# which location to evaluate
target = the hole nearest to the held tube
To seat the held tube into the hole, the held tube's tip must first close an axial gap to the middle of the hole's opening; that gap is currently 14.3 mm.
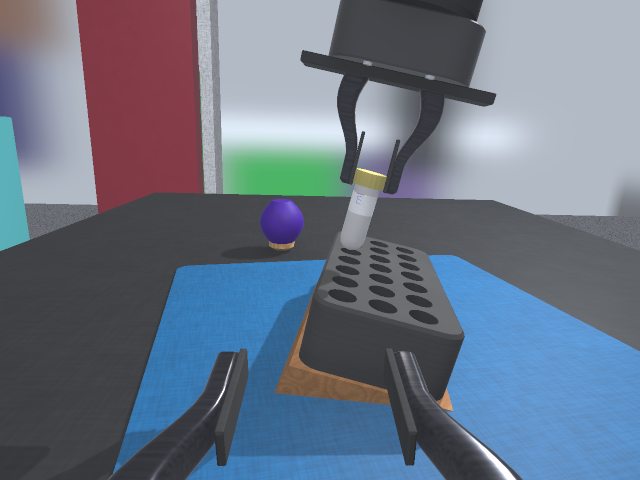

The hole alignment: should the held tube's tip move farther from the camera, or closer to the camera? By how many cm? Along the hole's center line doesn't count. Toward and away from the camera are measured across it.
0.08 cm farther
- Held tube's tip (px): (349, 249)
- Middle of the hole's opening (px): (347, 270)
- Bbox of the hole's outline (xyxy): [335, 265, 359, 275]
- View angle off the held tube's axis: 75°
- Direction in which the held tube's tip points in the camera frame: [-0.25, 0.93, 0.26]
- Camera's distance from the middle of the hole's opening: 26.8 cm
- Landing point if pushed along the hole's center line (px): (343, 269)
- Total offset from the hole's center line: 0.24 cm
